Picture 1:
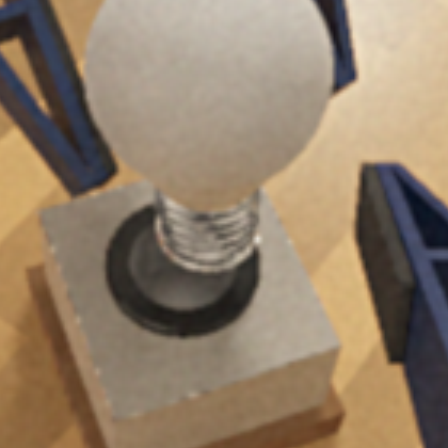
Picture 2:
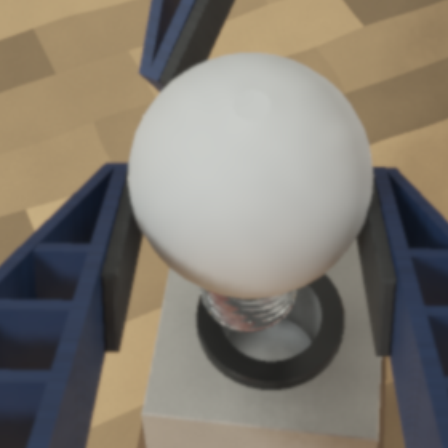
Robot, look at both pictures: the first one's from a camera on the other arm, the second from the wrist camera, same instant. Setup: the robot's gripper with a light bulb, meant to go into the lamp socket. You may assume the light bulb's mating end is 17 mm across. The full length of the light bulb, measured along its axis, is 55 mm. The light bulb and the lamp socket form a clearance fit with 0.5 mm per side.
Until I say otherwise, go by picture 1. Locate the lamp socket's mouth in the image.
[183, 261]

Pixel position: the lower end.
[207, 232]

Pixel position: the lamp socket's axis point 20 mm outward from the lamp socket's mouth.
[186, 196]

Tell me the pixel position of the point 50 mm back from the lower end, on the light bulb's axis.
[208, 6]

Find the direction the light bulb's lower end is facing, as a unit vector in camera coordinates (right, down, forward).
[0.02, 0.70, 0.71]

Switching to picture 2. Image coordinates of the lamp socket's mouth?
[270, 313]

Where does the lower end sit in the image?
[248, 288]

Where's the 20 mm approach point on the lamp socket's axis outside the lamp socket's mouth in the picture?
[273, 252]

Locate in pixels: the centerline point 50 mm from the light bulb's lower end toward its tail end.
[251, 126]

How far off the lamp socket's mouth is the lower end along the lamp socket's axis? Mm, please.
8 mm

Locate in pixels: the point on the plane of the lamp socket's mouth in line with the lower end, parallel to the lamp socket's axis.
[248, 310]

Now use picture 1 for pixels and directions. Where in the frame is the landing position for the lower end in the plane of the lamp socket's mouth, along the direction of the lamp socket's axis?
[205, 255]

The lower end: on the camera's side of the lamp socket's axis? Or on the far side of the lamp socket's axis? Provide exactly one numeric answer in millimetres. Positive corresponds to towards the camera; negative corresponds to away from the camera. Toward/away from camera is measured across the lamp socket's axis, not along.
-1

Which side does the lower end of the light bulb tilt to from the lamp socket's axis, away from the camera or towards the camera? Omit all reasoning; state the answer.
towards

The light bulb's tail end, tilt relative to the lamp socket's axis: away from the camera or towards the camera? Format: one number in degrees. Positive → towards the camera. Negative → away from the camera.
-5
